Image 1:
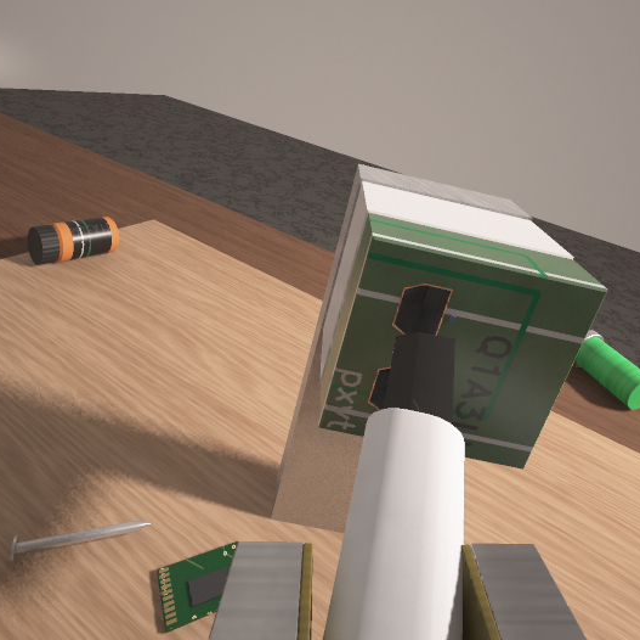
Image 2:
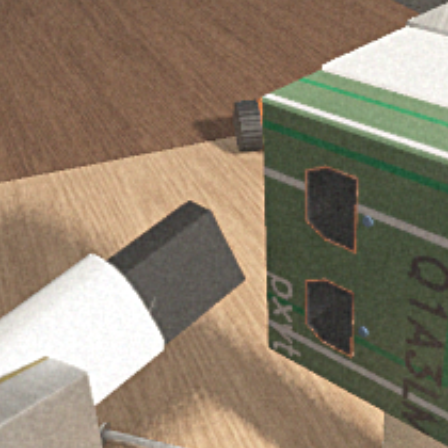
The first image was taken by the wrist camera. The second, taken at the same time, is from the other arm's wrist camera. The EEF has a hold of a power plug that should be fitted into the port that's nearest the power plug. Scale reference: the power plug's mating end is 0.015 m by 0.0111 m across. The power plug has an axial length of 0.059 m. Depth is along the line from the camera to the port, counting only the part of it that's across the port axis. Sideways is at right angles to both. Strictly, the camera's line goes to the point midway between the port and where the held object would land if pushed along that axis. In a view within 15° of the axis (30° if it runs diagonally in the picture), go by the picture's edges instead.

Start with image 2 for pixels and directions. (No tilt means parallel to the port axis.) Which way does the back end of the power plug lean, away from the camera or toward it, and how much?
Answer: Away from the camera, 19 degrees.

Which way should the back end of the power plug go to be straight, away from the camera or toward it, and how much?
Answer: Toward the camera, 19 degrees.

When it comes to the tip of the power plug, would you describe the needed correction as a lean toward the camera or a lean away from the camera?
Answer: Away

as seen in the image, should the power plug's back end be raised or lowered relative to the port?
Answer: it should be raised.

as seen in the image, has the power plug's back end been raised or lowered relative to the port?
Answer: it's been lowered.

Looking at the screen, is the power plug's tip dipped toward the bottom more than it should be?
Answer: No

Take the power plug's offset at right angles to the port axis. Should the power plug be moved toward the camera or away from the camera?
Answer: toward the camera

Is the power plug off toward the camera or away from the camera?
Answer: away from the camera

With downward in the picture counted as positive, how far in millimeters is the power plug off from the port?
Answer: -6.5 mm

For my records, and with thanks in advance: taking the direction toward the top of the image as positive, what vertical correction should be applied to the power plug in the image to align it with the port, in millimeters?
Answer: -6.5 mm

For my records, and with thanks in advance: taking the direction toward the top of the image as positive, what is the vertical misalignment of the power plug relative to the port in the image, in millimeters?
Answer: +6.5 mm
